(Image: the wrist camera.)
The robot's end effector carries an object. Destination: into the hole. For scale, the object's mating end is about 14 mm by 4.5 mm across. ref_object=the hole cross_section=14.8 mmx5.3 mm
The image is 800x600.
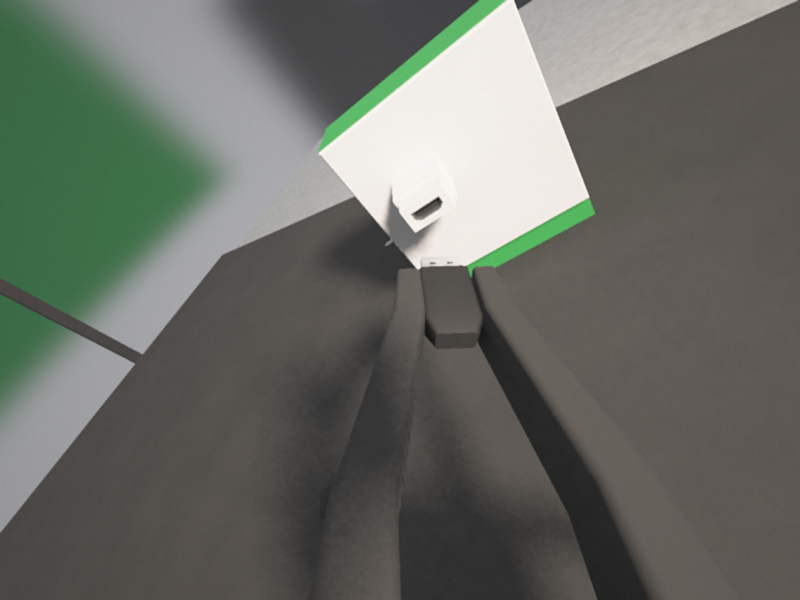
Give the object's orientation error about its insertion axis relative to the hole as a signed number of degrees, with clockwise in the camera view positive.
35°
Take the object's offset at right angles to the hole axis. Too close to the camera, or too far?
Too close.
